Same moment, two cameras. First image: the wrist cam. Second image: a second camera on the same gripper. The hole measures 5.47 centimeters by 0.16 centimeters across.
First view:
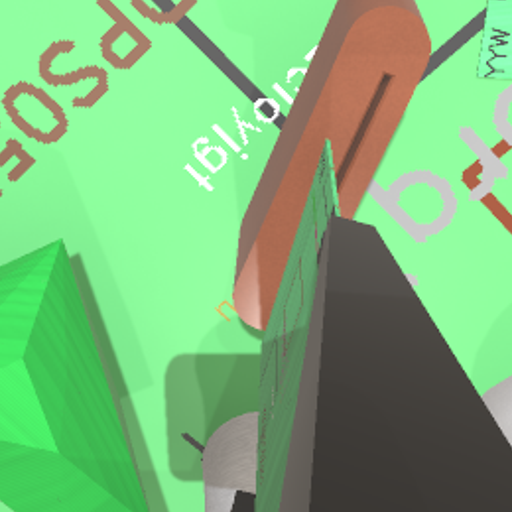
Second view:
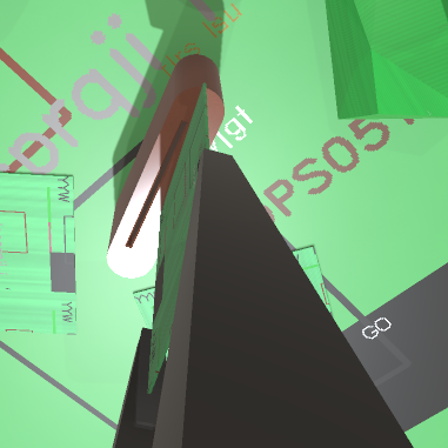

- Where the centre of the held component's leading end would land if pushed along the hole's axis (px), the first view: (293, 244)
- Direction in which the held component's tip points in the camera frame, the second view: [0.01, -0.53, 0.85]
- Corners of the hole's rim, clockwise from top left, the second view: (181, 124), (186, 125), (131, 245), (127, 244)
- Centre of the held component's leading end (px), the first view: (293, 247)
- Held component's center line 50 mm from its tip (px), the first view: (296, 356)
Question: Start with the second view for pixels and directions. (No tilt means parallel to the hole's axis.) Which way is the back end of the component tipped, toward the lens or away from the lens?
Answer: Away from the lens
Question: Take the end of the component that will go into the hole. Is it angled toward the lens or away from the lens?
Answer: Toward the lens
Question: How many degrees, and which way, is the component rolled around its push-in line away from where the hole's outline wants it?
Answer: 7° counterclockwise.
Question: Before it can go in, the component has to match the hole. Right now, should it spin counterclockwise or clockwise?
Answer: clockwise
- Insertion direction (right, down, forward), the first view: [0.00, -0.49, 0.87]
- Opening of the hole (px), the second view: (155, 187)
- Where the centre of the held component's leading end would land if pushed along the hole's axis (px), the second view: (181, 150)
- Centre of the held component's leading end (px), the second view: (181, 152)
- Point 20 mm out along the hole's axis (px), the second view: (153, 215)
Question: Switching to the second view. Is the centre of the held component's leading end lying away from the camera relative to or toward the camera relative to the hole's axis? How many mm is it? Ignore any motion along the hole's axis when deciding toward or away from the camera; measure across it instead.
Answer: Toward, 15.1 mm
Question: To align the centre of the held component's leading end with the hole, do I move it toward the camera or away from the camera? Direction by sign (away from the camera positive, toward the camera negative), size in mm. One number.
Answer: 15.1
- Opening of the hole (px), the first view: (336, 186)
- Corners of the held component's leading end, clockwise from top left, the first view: (324, 144), (328, 145), (266, 340), (262, 339)
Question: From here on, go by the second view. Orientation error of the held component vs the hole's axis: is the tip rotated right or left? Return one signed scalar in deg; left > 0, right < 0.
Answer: -1
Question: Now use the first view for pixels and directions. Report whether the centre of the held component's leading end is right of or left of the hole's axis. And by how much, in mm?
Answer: Left, 10.3 mm
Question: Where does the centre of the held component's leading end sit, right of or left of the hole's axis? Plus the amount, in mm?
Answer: Left, 10.3 mm
